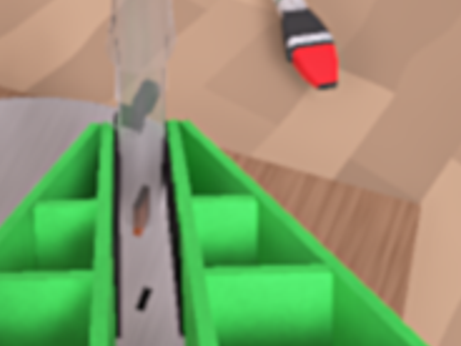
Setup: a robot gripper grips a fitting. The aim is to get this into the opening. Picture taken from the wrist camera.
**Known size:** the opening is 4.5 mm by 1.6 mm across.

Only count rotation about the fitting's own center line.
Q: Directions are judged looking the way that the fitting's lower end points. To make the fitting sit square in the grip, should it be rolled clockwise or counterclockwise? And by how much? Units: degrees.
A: 24 degrees counterclockwise

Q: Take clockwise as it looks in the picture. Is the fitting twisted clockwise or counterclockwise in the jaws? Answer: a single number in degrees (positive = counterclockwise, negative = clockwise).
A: -24

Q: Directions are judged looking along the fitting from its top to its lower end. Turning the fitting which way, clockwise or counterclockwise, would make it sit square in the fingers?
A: counterclockwise

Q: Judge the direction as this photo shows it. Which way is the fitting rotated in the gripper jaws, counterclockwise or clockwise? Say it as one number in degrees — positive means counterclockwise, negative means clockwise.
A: -24
